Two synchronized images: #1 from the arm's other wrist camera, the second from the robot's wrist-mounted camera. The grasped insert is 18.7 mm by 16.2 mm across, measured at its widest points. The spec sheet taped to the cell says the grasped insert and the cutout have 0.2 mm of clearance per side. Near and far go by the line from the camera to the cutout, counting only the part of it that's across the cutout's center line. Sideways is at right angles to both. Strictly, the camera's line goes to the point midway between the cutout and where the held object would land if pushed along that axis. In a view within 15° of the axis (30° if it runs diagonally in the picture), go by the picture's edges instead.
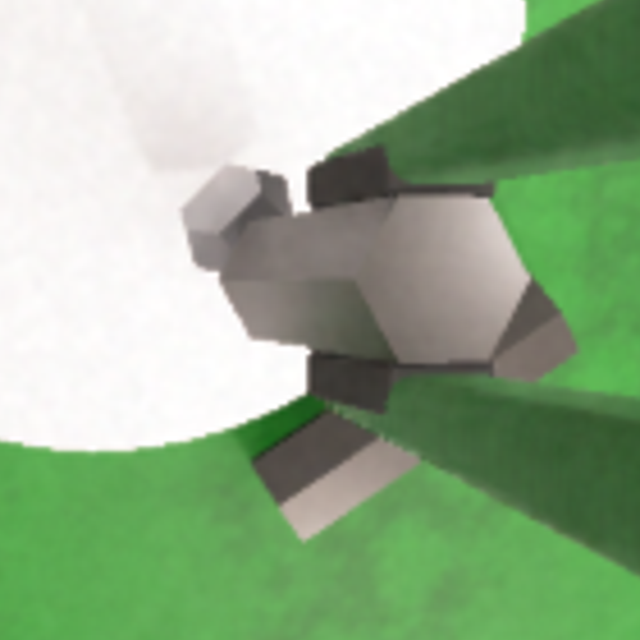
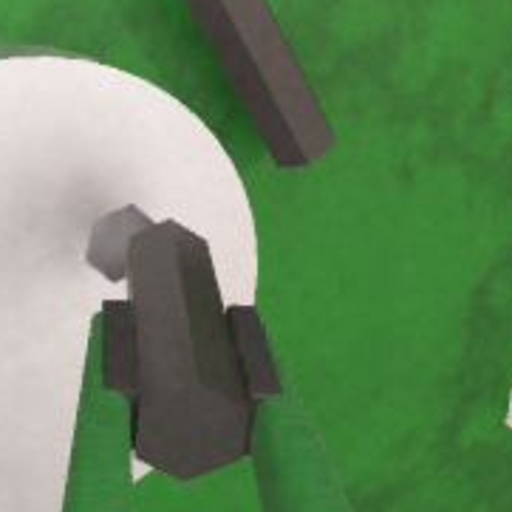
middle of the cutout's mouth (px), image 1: [240, 222]
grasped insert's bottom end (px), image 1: [281, 280]
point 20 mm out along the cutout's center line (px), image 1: [282, 273]
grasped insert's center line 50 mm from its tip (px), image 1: [411, 279]
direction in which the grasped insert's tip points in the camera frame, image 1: [-0.31, 0.00, 0.95]
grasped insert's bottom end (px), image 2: [166, 258]
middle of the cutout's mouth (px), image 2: [122, 244]
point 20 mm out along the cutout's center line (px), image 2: [162, 278]
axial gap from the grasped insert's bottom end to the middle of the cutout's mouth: 15 mm
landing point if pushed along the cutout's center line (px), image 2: [136, 234]
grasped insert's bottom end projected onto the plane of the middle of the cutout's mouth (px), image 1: [250, 242]
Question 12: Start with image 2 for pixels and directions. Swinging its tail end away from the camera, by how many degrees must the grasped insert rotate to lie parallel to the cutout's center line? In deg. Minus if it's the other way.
+15
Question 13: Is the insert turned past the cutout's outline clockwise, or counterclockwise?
counterclockwise
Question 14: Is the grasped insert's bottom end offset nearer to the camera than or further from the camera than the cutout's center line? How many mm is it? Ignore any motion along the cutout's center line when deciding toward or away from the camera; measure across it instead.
further, 1 mm
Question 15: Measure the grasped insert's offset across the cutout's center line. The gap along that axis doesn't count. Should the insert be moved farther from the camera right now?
No
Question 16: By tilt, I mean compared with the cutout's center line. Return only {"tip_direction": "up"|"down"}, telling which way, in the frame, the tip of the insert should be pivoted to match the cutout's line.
{"tip_direction": "down"}
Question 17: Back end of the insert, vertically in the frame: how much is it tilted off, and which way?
18°, down
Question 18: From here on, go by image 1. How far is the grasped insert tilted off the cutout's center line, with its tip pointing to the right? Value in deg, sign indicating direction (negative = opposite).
+1
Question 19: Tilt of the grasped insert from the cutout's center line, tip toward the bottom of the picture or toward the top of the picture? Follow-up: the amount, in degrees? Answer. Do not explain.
down, 23°
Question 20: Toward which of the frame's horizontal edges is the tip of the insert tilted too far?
Toward the bottom edge
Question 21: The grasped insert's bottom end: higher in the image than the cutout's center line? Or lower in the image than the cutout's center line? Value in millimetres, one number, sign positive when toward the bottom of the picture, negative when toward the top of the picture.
+3
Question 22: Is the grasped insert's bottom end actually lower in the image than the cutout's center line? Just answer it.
yes
